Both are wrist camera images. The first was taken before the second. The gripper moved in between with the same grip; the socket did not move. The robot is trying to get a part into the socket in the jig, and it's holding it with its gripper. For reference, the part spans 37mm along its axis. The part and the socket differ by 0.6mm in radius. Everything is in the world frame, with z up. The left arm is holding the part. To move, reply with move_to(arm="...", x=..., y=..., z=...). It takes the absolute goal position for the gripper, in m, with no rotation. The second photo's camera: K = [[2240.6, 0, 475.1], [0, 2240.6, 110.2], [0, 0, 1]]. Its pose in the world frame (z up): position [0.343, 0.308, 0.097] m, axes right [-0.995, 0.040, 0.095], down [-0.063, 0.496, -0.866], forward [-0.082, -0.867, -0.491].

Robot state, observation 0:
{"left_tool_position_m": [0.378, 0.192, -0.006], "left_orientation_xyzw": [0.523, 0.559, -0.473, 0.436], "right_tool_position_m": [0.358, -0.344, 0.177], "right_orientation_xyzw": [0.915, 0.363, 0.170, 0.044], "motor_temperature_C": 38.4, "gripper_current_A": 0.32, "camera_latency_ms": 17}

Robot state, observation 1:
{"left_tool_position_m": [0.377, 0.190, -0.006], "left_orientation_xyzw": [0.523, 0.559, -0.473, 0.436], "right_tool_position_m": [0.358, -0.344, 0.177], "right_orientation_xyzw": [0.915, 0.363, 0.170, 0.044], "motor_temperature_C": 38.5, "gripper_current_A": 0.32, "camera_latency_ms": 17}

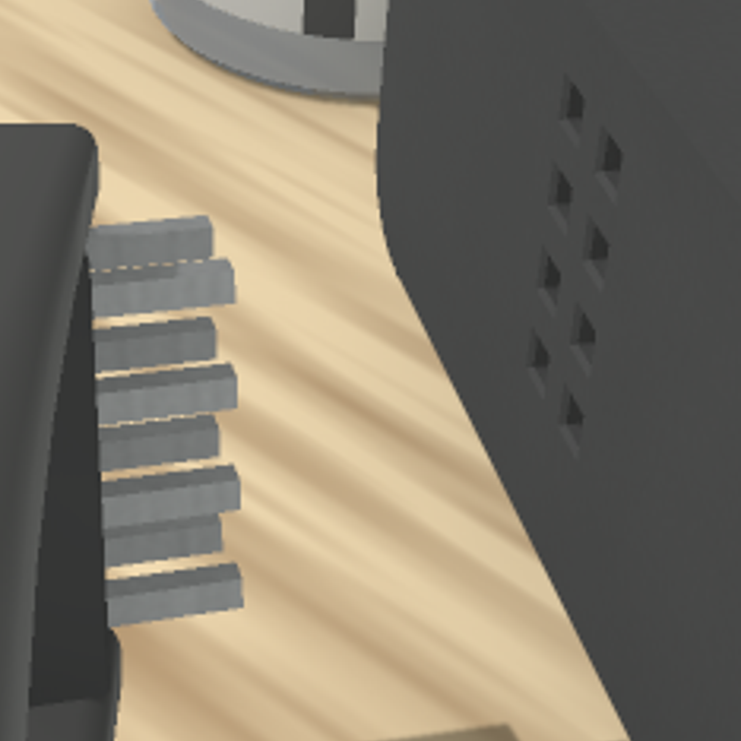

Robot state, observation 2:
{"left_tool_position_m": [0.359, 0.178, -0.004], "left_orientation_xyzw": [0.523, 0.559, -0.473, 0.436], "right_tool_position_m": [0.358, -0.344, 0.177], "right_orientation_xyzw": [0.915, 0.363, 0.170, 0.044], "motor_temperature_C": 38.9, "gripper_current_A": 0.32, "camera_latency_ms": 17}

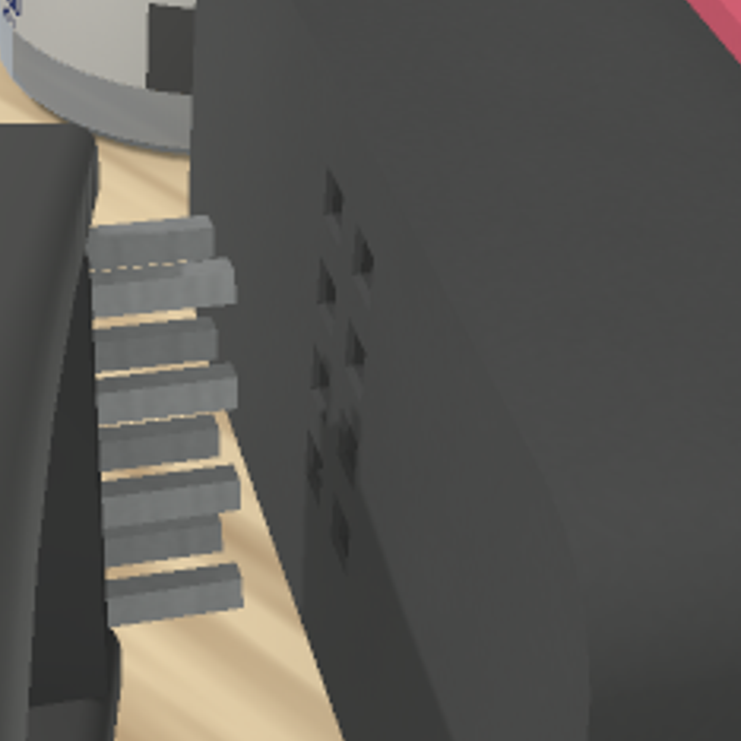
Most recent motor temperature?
38.9 C

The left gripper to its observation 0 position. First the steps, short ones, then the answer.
Now at [0.359, 0.178, -0.004]
Move by [0.019, 0.014, -0.002]
x: 0.359 + 0.019 = 0.378
y: 0.178 + 0.014 = 0.192
z: -0.004 - 0.002 = -0.006
Final answer: move_to(arm="left", x=0.378, y=0.192, z=-0.006)

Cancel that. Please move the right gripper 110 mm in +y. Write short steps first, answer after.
Now at [0.358, -0.344, 0.177]
Move by [0.000, 0.110, 0.000]
x: 0.358 + 0.000 = 0.358
y: -0.344 + 0.110 = -0.234
z: 0.177 + 0.000 = 0.177
Final answer: move_to(arm="right", x=0.358, y=-0.234, z=0.177)
